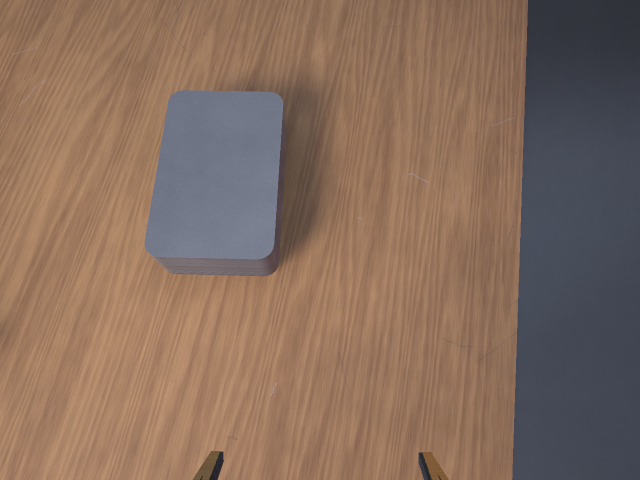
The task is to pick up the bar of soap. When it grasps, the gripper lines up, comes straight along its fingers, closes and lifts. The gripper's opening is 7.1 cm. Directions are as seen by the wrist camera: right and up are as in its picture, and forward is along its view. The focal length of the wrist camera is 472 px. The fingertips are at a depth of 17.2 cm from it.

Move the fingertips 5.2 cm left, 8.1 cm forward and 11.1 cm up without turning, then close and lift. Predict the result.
It's held firmly, and lifts cleanly.

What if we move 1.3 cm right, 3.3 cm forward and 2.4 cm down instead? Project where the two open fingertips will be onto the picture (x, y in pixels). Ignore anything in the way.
(269, 477) and (433, 478)

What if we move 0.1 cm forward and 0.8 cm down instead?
(224, 477) and (417, 478)

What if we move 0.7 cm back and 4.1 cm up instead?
(219, 349) and (422, 350)

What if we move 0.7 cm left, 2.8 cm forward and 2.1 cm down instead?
(221, 474) and (388, 474)

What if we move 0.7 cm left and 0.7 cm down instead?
(204, 474) and (399, 475)
